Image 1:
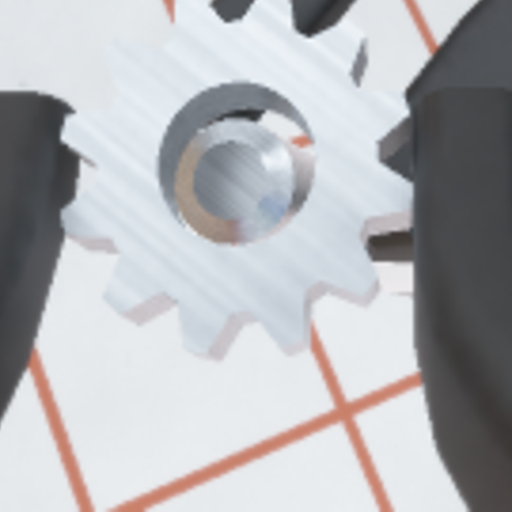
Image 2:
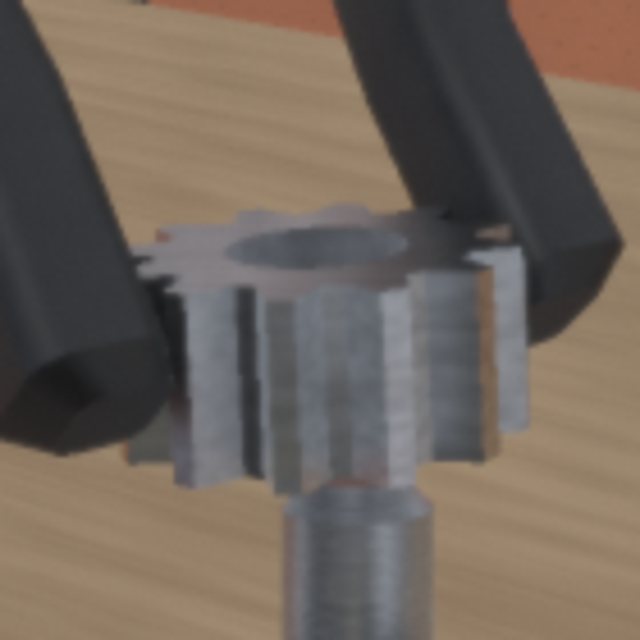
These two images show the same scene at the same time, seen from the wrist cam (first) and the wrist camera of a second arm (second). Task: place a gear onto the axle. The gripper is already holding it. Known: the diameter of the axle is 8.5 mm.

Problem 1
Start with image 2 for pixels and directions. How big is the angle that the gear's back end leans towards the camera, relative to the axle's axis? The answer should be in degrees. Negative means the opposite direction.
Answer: 5.8

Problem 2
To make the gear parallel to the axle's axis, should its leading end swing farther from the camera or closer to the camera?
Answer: closer

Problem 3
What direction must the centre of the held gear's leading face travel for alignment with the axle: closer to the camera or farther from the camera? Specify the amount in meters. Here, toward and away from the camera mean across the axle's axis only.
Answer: farther, 0.0006 m

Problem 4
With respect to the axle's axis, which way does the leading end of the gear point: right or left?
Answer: right

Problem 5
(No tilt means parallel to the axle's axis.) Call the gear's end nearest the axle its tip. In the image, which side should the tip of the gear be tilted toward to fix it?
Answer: Left

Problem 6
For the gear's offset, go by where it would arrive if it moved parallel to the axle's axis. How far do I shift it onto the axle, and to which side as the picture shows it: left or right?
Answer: 1.8 mm to the right

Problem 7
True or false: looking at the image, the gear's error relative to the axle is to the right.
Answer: False

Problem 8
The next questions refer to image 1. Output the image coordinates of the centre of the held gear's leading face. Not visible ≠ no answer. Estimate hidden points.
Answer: (249,184)

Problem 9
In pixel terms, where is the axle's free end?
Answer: (229,179)

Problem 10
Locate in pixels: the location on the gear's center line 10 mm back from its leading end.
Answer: (237,162)

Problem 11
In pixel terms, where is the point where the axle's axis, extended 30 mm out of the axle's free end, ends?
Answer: (131,140)

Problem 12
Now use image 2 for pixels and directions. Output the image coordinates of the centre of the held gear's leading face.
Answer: (324,427)

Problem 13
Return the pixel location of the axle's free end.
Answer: (357,476)

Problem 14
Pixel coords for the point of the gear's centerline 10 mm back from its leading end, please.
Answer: (316,249)

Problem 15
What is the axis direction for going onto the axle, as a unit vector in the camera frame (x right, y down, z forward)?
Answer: [0.00, 1.00, 0.01]

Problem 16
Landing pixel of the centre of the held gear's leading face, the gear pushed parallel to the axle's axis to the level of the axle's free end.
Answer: (324,479)

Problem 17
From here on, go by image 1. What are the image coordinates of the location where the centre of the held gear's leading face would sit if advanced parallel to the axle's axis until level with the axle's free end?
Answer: (256,186)

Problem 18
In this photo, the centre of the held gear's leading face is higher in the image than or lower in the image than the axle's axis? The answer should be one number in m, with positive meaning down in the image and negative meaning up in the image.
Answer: 0.0005
